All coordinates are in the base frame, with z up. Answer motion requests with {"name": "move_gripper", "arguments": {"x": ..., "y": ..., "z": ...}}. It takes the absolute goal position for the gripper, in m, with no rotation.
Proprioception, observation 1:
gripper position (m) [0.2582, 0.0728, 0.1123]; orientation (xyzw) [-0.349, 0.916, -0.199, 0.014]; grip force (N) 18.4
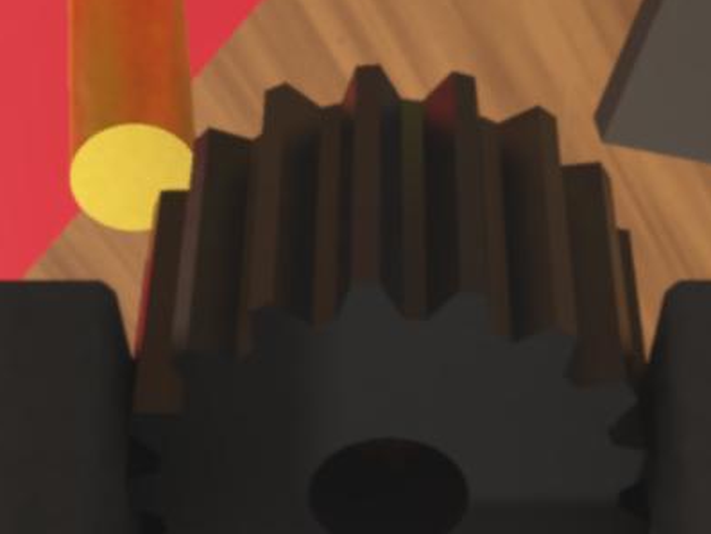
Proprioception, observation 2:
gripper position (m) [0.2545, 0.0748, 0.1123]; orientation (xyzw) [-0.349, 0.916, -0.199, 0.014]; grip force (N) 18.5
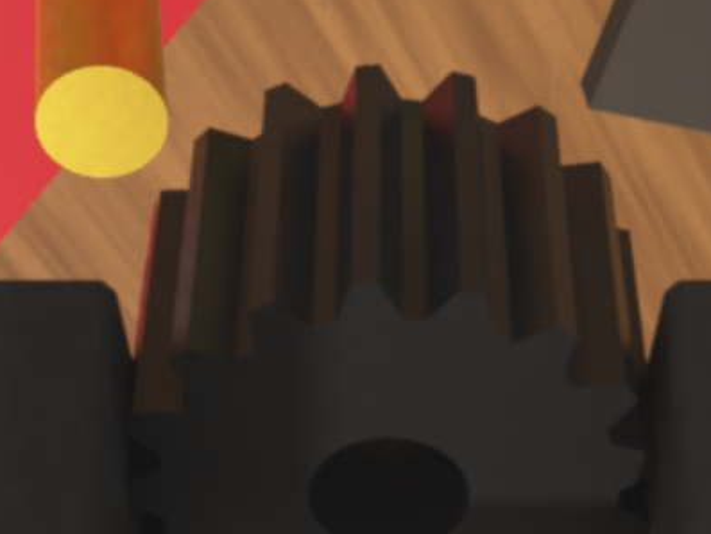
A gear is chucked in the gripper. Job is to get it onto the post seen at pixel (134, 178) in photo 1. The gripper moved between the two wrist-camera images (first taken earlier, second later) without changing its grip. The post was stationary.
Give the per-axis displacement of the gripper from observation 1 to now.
[-0.0037, 0.0020, 0.0000]

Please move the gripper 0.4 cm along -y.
{"name": "move_gripper", "arguments": {"x": 0.2545, "y": 0.0708, "z": 0.1123}}
